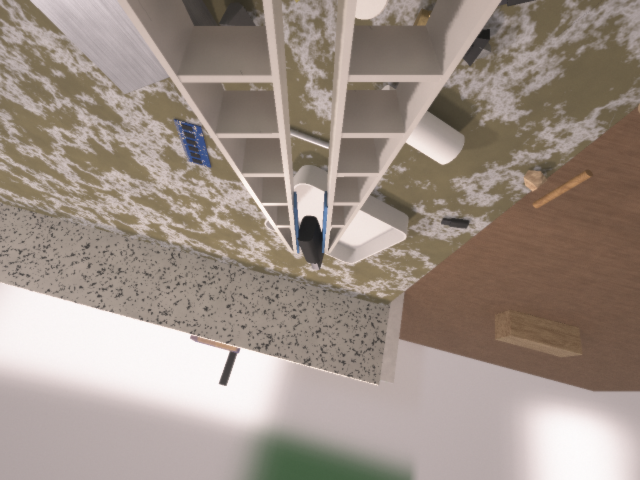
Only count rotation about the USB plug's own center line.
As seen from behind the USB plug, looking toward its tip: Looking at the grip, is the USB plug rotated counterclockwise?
No

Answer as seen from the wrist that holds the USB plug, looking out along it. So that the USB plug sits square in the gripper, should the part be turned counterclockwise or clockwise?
Counterclockwise

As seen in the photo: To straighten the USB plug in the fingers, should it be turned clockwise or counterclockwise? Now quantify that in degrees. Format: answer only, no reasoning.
14° counterclockwise
